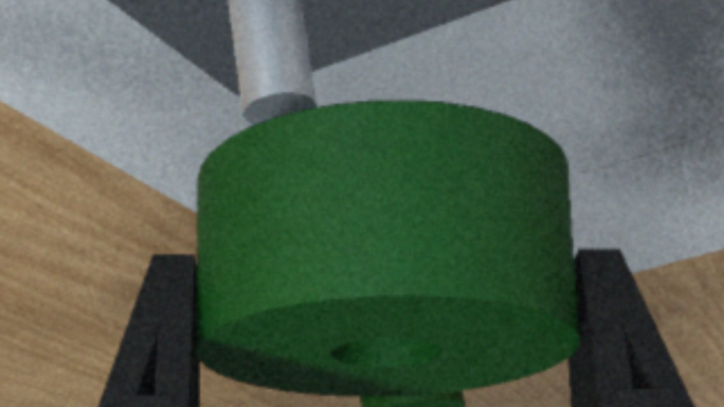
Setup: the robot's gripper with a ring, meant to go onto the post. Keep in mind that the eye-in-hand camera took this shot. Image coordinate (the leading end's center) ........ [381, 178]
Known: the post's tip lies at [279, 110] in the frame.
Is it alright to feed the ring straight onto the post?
No. Swing the ring's tail end 7 deg to the right, pivoting on its leading end. Shift the ring 8.1 mm to the left. Then slide it straight on.
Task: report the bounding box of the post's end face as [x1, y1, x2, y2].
[243, 92, 316, 127]
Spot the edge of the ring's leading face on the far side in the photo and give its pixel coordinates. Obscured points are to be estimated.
[385, 241]
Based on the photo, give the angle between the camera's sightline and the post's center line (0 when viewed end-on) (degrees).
64
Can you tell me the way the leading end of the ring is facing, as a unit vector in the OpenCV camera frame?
[-0.01, -0.97, 0.24]
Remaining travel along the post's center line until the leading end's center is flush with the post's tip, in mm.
8.1 mm
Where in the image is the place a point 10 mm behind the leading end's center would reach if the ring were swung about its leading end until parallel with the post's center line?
[398, 284]
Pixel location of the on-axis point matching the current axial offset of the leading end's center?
[291, 192]
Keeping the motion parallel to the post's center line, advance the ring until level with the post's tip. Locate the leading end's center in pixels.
[368, 96]
